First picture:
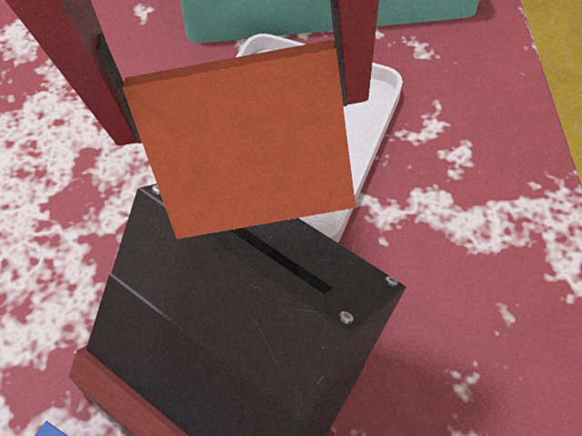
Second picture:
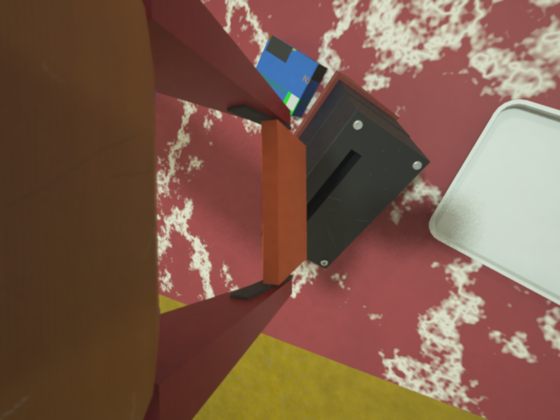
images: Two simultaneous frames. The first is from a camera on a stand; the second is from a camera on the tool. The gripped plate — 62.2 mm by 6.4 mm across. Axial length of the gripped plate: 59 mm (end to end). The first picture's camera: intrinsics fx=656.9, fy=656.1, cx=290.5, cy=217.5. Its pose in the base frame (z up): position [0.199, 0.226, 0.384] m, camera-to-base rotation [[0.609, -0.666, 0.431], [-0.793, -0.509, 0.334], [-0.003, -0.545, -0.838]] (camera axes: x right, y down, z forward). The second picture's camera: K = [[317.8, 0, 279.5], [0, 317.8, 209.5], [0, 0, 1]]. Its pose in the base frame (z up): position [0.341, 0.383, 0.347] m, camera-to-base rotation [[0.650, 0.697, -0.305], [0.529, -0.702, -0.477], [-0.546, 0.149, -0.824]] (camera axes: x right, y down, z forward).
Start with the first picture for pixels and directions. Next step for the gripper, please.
Tilt the gripped plate's rear end 27° right and 19° farther from the camera, pivoting on its leading end. Twist it 38° clockwise, as seen from its rear end. Move the gripped plate 2 mm right and 14 mm farther from the camera. Then push it straight in.
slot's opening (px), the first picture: (260, 245)
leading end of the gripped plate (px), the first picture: (265, 218)
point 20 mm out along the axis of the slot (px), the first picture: (279, 200)
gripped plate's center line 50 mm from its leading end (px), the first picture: (234, 89)
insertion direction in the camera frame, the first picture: [-0.36, 0.83, 0.42]
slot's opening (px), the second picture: (323, 193)
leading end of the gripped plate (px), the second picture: (300, 202)
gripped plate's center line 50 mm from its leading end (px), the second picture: (276, 202)
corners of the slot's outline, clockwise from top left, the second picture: (351, 149), (361, 156), (299, 231), (289, 226)
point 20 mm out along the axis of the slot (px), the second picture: (325, 211)
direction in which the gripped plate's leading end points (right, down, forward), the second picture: [0.26, -0.02, 0.96]
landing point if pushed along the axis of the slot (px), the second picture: (300, 187)
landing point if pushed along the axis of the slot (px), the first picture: (248, 260)
